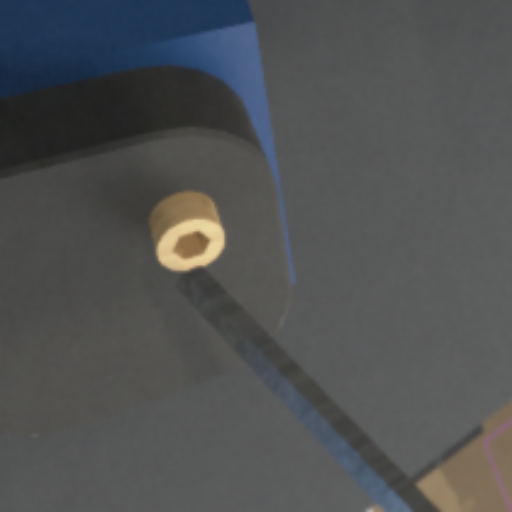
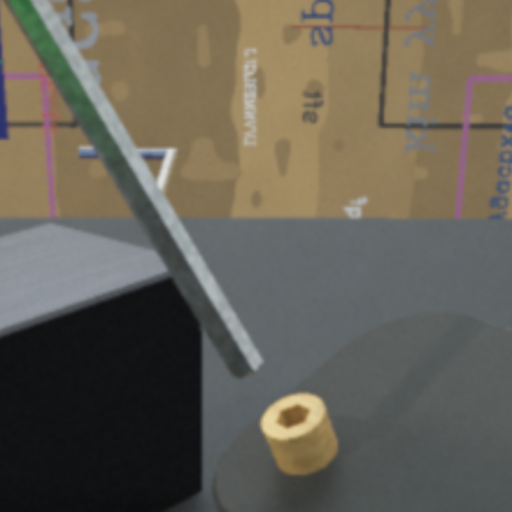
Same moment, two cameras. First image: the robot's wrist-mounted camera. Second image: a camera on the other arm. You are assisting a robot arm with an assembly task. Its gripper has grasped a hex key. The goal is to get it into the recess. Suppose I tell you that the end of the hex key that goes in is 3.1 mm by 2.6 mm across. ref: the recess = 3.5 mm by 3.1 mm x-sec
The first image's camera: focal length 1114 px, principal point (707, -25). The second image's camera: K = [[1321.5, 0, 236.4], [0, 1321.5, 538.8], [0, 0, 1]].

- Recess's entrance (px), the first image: (191, 245)
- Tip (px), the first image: (191, 279)
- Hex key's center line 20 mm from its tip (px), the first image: (310, 404)
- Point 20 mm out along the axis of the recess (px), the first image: (235, 390)
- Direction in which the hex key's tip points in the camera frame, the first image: [-0.74, -0.34, 0.58]
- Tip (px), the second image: (248, 370)
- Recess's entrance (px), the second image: (292, 416)
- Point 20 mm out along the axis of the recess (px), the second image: (222, 235)
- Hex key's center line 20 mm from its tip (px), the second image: (127, 169)
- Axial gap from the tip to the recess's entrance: 8.2 mm
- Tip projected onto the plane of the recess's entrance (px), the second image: (276, 438)
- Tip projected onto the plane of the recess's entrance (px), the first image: (175, 224)
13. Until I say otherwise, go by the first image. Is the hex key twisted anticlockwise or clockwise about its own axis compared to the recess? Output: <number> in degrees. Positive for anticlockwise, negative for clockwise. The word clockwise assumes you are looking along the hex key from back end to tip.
-9
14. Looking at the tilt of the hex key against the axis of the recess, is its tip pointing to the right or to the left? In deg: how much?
16° left
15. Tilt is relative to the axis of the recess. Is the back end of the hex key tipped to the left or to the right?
right
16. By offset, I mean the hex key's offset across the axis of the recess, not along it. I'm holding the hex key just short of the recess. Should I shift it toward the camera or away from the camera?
I should shift it away from the camera.
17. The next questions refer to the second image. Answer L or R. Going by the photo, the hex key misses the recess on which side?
L
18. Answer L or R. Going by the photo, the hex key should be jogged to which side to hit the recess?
R
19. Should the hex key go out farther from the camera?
Yes
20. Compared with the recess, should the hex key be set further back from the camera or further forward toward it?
Further back
